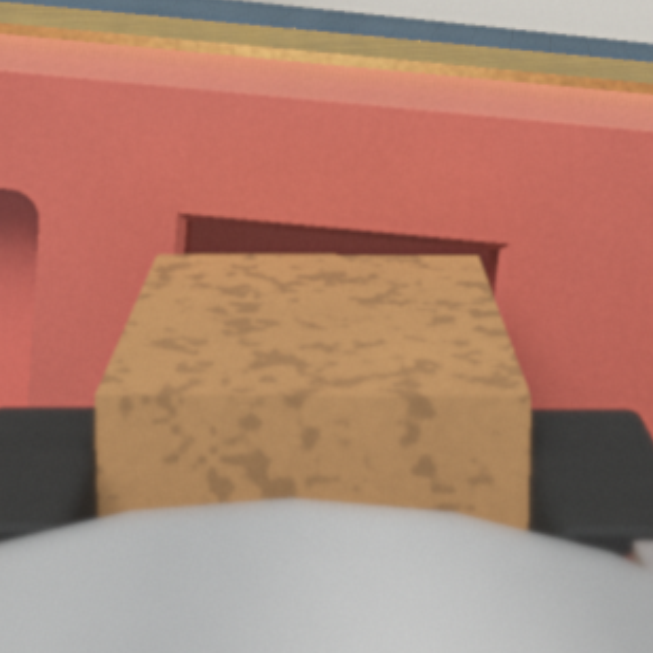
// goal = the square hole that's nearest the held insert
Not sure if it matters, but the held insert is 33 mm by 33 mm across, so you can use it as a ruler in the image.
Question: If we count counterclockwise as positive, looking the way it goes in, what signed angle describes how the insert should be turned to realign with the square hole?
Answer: -5°

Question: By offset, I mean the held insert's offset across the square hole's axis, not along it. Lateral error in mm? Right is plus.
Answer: -1.1 mm
